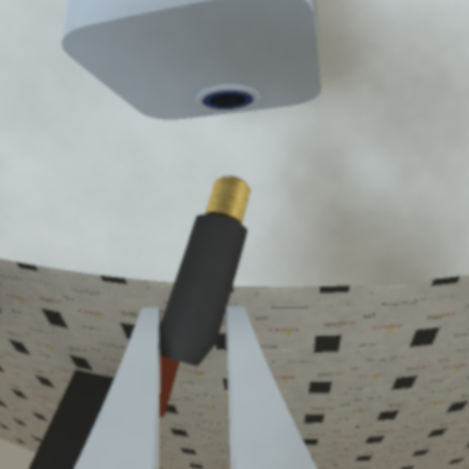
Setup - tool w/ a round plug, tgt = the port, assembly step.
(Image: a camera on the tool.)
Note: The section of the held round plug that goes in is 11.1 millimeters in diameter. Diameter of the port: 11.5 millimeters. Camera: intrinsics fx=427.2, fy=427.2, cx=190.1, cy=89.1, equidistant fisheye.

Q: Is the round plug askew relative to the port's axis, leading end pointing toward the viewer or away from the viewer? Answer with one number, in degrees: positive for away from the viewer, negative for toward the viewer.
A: 14
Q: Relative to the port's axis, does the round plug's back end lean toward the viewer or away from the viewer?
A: toward
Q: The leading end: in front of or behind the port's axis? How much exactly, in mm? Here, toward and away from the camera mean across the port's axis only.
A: in front, 1.1 mm
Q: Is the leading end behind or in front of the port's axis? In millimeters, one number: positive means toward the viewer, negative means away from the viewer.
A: 1.1
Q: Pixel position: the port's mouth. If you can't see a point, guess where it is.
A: [227, 100]
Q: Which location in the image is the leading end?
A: [233, 181]
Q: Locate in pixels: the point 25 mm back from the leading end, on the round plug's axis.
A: [210, 261]
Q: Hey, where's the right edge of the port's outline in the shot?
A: [246, 99]
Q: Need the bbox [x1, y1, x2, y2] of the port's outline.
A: [209, 93, 246, 107]
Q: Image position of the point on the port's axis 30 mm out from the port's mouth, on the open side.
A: [231, 195]
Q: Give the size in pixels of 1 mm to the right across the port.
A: 3.2
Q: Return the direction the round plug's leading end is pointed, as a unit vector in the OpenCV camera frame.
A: [0.29, -0.78, 0.56]
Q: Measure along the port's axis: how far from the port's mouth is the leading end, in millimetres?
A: 26.1 mm
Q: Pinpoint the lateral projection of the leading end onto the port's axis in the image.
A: [231, 182]
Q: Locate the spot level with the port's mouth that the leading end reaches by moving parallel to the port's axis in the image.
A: [230, 99]
